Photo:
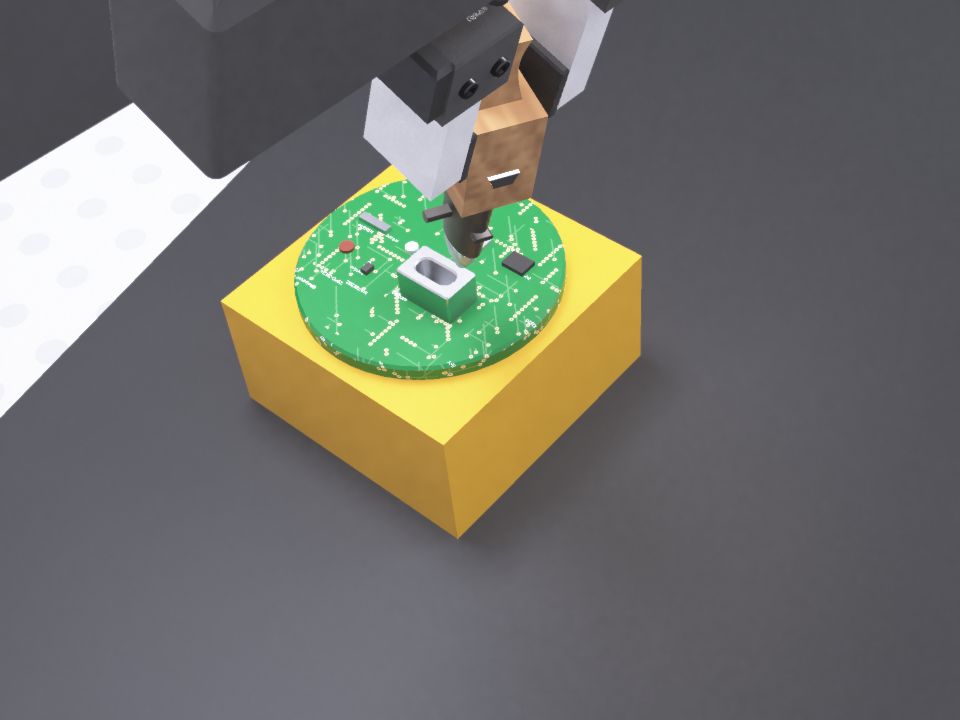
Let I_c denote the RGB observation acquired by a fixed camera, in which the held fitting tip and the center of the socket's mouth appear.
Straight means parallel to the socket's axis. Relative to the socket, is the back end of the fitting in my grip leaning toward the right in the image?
Yes
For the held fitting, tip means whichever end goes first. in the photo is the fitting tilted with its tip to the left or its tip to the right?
left
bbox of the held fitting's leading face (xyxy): [448, 244, 469, 268]
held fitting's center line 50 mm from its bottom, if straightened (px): (438, 90)
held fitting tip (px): (458, 256)
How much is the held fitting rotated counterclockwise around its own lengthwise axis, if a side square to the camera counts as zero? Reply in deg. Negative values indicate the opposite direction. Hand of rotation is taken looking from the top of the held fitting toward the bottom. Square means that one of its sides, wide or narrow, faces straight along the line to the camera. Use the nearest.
31
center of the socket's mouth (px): (435, 271)
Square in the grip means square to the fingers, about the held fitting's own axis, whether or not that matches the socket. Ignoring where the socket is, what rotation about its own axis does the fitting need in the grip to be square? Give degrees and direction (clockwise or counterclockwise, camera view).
21° counterclockwise
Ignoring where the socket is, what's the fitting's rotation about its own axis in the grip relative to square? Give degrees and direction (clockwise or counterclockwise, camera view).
21° clockwise
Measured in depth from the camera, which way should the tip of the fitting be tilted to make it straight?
Toward the camera
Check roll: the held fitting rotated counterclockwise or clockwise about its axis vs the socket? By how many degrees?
clockwise, 25°
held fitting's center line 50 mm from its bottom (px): (480, 109)
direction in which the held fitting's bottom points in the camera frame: [-0.11, 0.56, 0.82]
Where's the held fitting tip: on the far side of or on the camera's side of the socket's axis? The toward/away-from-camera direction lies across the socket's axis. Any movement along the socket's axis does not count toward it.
camera's side
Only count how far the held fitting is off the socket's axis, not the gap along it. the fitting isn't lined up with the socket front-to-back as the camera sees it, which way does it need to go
back, away from the camera
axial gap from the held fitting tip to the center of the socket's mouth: 13.8 mm
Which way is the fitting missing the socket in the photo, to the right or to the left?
It's missing it to the right.
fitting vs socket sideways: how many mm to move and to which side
6.2 mm, left
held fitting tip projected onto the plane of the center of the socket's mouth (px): (463, 295)
